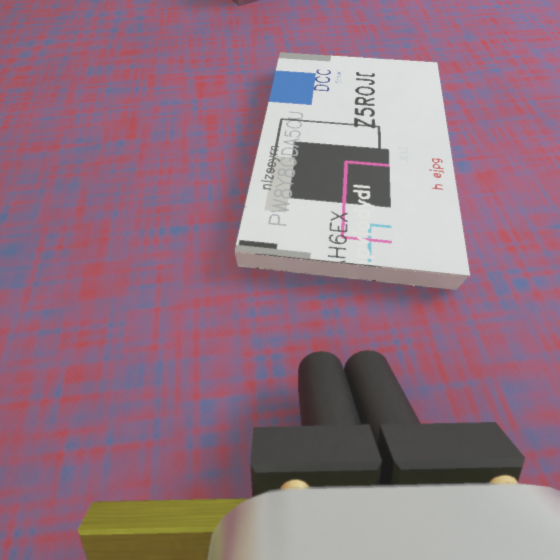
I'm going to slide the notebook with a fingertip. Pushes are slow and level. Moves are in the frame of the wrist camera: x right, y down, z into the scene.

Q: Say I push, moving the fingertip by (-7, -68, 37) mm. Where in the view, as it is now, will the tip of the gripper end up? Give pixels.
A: (309, 187)

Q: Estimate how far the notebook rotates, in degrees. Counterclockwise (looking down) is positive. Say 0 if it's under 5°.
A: -6
